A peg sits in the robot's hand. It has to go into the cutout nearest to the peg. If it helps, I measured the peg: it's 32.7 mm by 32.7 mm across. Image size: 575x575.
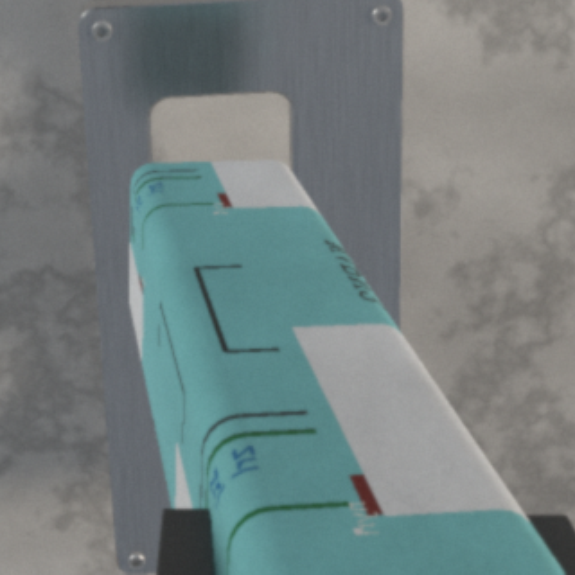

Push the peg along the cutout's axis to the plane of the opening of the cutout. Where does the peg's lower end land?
[197, 134]
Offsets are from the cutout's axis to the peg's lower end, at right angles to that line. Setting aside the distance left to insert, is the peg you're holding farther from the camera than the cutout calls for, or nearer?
Nearer
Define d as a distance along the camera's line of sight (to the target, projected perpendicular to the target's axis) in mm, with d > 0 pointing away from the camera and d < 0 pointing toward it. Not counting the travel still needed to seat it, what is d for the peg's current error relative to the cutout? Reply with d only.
-8.2
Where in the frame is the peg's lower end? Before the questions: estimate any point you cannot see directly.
[211, 240]
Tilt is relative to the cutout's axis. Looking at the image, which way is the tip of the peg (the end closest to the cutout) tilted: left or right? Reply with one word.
left
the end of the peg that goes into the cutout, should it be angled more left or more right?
right
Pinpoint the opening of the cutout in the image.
[223, 161]
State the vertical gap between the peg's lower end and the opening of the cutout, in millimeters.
48.0 mm
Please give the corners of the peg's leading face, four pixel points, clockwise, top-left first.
[130, 163], [293, 159], [289, 315], [128, 321]
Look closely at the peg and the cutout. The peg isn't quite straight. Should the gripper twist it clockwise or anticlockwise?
anticlockwise
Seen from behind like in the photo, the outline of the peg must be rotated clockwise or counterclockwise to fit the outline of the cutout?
counterclockwise
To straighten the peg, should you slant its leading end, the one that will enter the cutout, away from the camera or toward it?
toward
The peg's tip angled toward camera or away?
away
